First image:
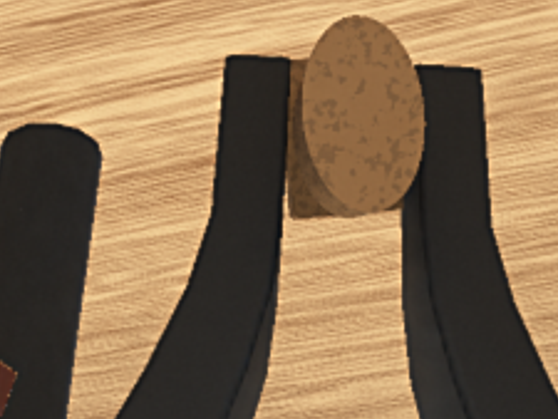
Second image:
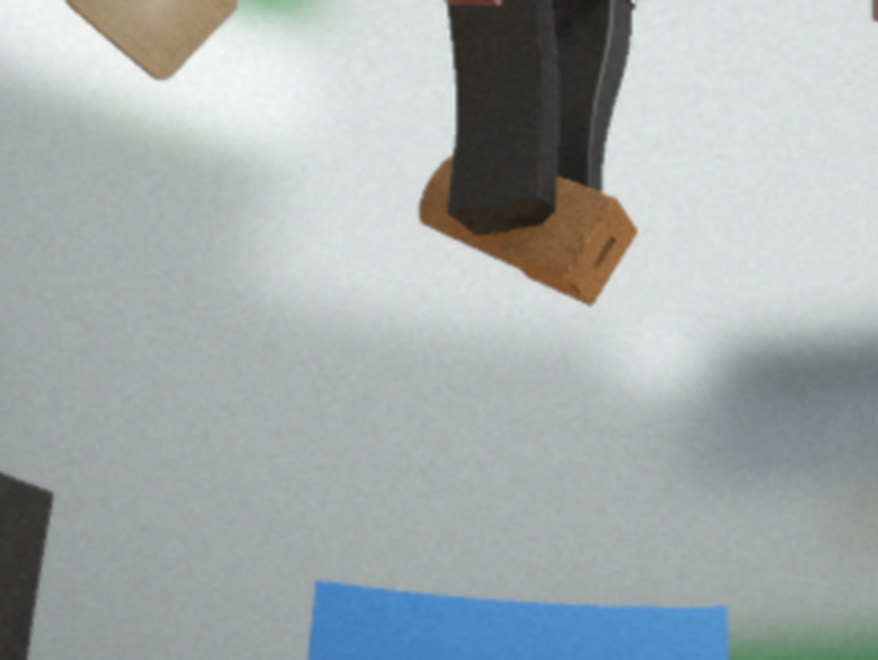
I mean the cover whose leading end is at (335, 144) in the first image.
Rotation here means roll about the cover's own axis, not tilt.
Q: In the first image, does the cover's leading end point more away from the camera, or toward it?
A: Away
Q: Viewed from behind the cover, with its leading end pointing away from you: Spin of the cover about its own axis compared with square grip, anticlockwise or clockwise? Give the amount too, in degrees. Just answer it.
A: 8.0° anticlockwise
